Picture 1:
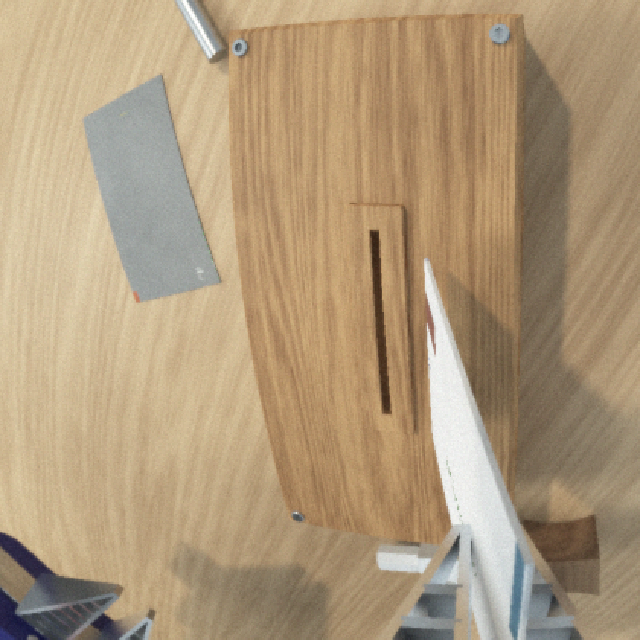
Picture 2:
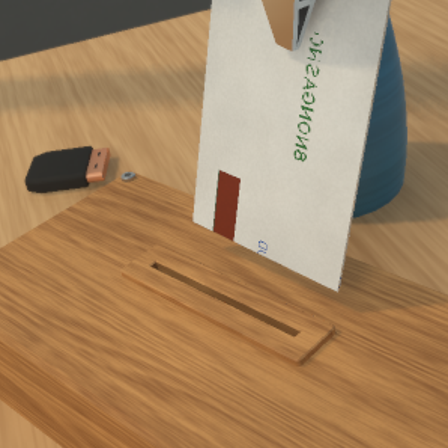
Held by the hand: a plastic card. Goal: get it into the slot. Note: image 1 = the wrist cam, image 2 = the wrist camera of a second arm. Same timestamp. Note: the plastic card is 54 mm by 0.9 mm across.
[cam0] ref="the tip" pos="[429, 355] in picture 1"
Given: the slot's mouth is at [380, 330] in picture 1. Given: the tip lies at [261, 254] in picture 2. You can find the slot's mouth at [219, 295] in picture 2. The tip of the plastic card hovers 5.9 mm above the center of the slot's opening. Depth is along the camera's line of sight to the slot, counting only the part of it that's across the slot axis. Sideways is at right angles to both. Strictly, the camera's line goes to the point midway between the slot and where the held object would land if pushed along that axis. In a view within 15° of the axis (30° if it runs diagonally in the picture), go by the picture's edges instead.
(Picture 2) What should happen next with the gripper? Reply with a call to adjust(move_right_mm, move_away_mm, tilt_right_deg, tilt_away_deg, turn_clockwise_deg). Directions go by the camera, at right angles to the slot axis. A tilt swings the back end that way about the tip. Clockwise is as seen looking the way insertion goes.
adjust(-13.3, -7.3, -15, -9, 0)
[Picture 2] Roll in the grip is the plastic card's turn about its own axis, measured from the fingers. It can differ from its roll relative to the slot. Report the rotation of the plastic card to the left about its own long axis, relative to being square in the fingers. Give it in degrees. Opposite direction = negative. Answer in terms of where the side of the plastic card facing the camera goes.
0
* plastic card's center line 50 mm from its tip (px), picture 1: [464, 494]
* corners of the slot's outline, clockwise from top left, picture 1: [369, 230], [378, 231], [391, 415], [383, 414]
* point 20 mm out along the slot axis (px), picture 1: [356, 364]
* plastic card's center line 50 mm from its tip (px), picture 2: [284, 75]
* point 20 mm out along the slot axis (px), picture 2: [207, 236]
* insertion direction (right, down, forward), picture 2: [0.12, 0.80, 0.59]
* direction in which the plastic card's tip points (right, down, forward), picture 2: [-0.12, 0.90, 0.42]
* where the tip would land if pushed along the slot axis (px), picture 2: [263, 271]
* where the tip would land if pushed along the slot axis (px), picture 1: [434, 345]
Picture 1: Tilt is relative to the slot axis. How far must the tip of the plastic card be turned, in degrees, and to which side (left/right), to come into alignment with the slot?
17 degrees, right
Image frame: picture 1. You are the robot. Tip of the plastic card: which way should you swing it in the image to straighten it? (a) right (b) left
a
